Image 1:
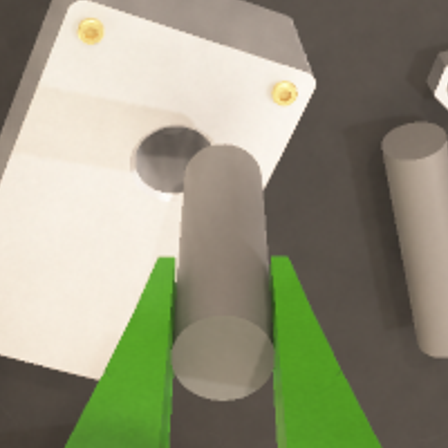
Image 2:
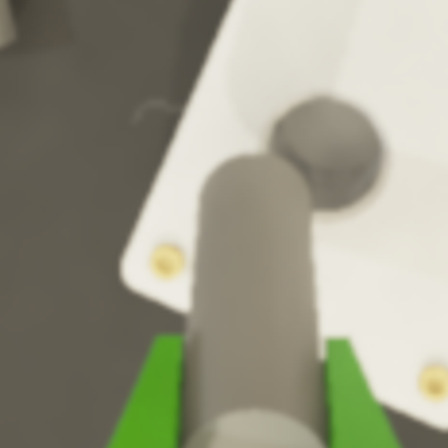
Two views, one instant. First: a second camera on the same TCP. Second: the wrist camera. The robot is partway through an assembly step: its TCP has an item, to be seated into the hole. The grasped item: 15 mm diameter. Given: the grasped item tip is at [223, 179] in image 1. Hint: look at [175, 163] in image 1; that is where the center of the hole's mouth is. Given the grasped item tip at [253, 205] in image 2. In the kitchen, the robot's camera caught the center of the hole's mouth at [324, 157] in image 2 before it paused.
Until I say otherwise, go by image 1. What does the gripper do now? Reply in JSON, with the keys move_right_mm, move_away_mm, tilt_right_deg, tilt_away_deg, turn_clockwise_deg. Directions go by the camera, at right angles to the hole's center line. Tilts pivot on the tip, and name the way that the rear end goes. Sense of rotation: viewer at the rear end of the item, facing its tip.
{"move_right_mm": -8.7, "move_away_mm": 2.5, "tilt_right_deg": 5, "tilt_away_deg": 10, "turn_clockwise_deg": 0}
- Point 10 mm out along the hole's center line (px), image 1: [179, 191]
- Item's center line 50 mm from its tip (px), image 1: [223, 314]
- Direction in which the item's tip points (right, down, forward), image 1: [0.00, -0.24, 0.97]
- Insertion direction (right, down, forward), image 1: [-0.11, -0.38, 0.92]
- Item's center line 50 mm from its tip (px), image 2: [253, 410]
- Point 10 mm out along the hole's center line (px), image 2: [318, 175]
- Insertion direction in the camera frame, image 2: [0.11, -0.09, 0.99]
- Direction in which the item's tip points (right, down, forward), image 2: [0.00, -0.24, 0.97]
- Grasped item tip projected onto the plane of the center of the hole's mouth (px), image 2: [263, 181]
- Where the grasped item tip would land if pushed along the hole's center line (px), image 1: [216, 146]
